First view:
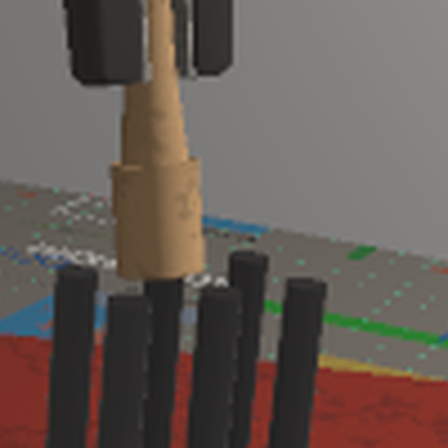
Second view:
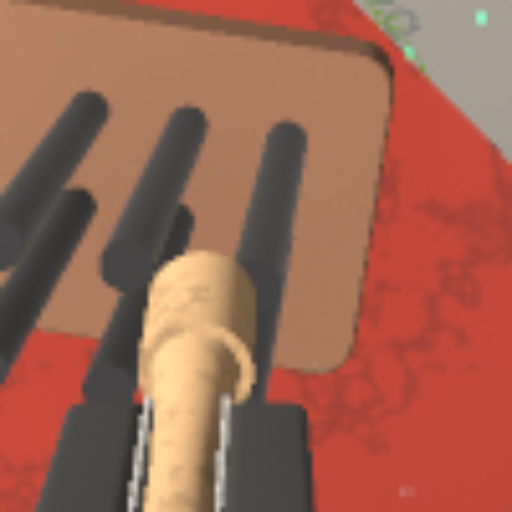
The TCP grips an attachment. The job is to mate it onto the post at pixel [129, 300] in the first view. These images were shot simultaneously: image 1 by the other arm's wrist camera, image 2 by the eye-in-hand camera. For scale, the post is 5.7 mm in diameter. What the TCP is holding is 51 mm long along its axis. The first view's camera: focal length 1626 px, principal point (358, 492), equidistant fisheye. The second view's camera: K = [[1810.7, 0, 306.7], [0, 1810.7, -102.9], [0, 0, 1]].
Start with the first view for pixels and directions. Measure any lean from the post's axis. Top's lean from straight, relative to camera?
6° away from the camera.
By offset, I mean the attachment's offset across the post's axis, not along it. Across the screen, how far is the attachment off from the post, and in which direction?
3.7 mm to the right
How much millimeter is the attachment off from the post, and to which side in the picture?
3.7 mm to the right
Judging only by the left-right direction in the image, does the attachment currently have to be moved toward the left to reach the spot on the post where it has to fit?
Yes
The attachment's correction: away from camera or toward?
Toward the camera.
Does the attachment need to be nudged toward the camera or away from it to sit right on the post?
Toward it
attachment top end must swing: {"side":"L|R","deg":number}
{"side":"R","deg":8}
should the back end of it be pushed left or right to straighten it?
right
